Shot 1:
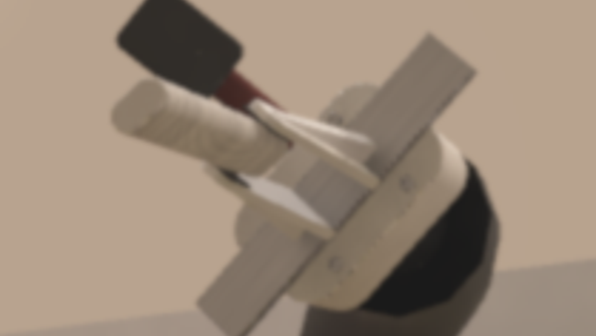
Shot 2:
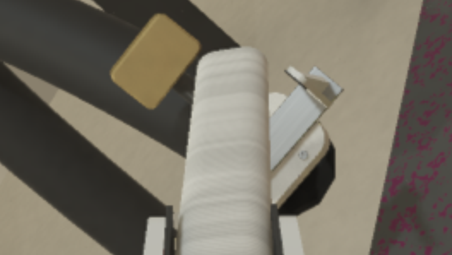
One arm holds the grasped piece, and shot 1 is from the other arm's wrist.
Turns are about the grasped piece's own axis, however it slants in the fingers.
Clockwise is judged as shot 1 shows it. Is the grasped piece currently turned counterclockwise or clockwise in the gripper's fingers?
Clockwise
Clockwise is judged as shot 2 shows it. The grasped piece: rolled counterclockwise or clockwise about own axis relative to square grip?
Counterclockwise
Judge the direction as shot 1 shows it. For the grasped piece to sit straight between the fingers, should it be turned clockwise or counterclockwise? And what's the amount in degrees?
11° counterclockwise
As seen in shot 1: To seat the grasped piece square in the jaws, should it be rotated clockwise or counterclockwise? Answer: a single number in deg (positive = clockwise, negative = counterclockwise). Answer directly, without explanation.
-11
